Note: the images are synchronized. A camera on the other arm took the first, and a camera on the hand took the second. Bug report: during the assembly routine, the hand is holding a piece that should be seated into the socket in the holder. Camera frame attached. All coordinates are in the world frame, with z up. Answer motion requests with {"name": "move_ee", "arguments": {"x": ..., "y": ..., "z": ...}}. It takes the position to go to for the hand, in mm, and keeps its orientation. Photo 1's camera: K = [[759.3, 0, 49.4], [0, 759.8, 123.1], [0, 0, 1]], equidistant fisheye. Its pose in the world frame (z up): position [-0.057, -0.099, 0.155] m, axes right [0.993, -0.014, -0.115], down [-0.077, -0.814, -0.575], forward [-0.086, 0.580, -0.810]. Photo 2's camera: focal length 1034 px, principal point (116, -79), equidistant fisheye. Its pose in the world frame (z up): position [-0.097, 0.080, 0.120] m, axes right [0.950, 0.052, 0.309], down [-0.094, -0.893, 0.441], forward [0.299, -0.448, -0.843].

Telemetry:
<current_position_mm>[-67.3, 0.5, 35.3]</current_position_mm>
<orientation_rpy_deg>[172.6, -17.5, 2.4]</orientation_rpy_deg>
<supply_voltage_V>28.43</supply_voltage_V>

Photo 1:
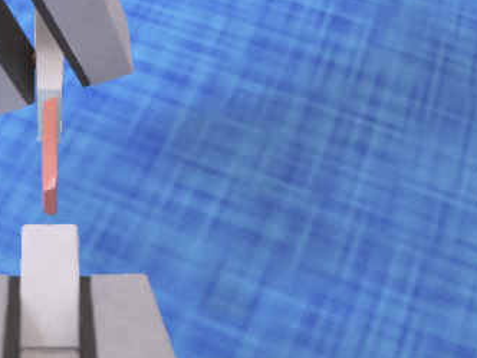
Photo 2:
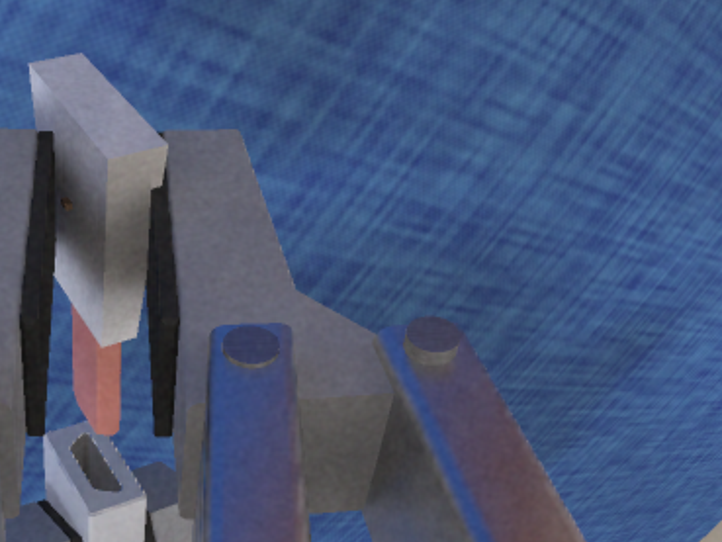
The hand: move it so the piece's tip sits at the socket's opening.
{"name": "move_ee", "arguments": {"x": -67.3, "y": -9.6, "z": 36.5}}
